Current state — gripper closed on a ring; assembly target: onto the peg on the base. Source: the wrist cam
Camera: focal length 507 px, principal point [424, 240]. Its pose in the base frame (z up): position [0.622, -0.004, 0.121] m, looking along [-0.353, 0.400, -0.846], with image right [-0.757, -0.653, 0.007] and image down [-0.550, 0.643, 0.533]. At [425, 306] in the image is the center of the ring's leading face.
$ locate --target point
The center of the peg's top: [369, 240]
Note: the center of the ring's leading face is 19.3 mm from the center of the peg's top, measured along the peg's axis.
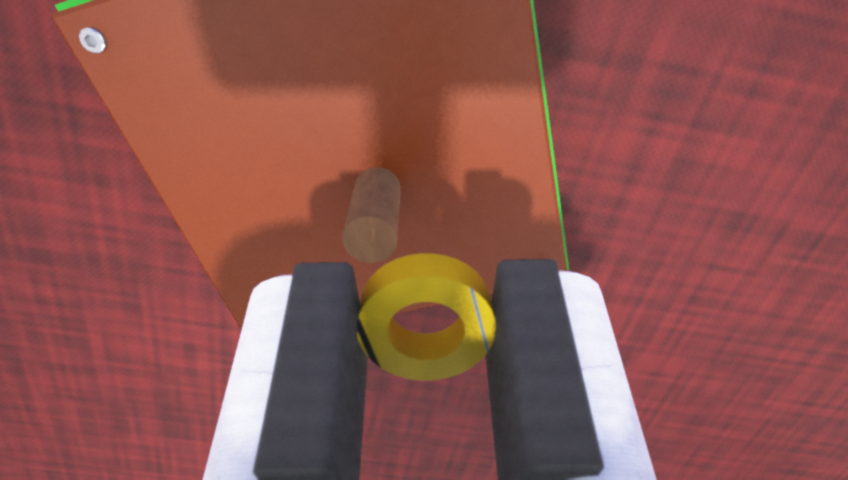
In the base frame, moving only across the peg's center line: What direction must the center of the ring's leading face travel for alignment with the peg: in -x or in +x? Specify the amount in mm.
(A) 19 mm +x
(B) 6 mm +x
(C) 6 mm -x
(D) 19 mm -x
B
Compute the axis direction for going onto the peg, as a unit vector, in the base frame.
[0.00, 0.00, -1.00]
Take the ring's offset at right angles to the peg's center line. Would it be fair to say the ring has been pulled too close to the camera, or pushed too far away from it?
pulled
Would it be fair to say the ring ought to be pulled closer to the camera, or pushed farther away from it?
pushed
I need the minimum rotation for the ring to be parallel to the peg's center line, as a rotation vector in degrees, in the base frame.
[0, 0, 0]
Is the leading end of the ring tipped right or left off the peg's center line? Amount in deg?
0 deg
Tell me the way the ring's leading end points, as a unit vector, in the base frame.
[0.00, 0.00, -1.00]
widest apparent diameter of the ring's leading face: 130 px
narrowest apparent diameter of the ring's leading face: 101 px
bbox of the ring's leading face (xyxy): [360, 252, 490, 352]
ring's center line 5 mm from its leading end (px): [426, 331]
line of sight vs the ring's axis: 40 deg
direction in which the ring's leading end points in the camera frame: [-0.01, -0.53, 0.85]
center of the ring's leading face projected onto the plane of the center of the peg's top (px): [424, 231]
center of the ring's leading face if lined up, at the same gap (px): [357, 315]
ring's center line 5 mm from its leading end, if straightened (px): [426, 331]
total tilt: 0 deg
